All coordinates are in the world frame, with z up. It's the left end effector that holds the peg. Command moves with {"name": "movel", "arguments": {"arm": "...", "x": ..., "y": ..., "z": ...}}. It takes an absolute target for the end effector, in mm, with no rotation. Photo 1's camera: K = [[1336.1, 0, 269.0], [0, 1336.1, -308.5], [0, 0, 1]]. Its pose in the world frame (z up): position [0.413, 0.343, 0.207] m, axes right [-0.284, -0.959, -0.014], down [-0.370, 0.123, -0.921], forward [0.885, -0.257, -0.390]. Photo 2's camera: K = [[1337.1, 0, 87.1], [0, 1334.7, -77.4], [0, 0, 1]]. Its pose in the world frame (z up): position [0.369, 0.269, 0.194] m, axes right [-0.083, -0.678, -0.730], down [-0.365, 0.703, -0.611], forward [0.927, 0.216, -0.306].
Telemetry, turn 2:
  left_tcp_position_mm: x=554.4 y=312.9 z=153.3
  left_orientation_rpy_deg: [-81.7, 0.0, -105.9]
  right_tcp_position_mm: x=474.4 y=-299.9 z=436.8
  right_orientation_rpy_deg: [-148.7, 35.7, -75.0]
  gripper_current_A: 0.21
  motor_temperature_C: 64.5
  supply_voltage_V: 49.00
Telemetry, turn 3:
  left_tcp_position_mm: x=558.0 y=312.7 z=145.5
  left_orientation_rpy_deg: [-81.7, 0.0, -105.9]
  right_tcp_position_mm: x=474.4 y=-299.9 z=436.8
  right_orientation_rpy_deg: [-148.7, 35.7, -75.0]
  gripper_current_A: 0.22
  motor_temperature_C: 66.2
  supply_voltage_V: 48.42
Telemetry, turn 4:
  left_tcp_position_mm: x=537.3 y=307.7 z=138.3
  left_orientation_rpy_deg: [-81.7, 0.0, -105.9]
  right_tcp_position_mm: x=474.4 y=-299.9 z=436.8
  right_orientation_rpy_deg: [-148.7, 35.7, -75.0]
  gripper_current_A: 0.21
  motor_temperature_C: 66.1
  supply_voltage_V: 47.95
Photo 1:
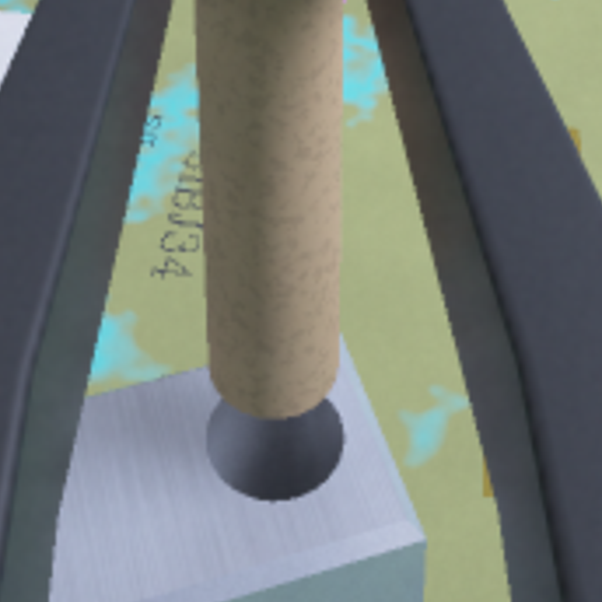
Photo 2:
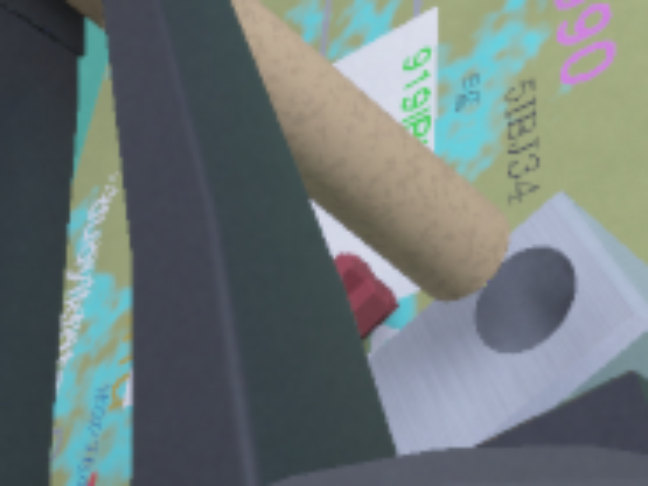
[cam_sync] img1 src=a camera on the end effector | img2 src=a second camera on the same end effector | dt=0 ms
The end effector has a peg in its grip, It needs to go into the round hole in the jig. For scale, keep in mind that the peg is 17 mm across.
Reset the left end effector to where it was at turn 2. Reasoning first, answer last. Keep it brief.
Now at x=537.3 y=307.7 z=138.3
Move by x=17.1 y=5.2 z=15.0
x: 537.3 + 17.1 = 554.4
y: 307.7 + 5.2 = 312.9
z: 138.3 + 15.0 = 153.3
Final answer: {"name": "movel", "arguments": {"arm": "left", "x": 554.4, "y": 312.9, "z": 153.3}}
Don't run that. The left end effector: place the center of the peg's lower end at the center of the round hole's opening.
{"name": "movel", "arguments": {"arm": "left", "x": 538.1, "y": 307.5, "z": 124.5}}
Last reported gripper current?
0.21 A
